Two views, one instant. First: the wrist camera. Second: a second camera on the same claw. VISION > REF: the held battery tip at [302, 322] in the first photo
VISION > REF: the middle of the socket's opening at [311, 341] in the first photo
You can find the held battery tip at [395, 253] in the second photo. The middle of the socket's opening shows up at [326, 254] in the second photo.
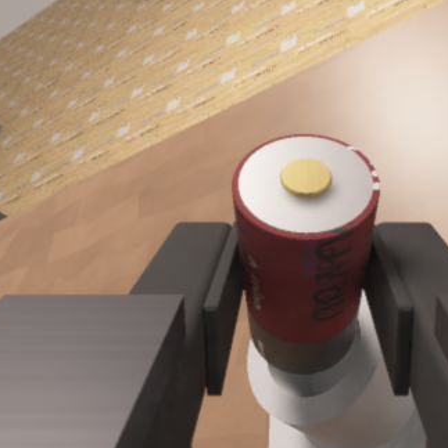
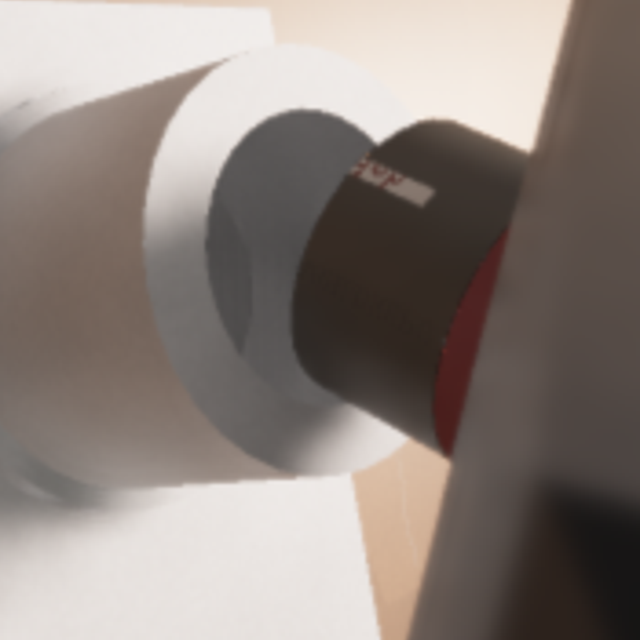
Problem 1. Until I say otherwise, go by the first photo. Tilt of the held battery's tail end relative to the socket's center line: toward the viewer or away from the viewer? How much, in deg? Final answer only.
21 degrees toward
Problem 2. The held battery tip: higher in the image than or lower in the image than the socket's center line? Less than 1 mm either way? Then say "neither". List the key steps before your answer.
Tip at [302, 322], socket at [311, 341]
Gap along the axis ≈ 6.5 mm
Pushed straight in, it lands at [315, 333]
Its miss has a component of 8.4 px toward the top of the picture
Scale that way ≈ 4.08 px/mm
Offset = 8.4 / 4.08 = 2.1 mm
Answer: higher
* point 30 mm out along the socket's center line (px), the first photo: [243, 287]
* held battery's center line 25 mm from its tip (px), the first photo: [303, 263]
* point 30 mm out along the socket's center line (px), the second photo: [603, 201]
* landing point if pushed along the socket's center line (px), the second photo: [342, 263]
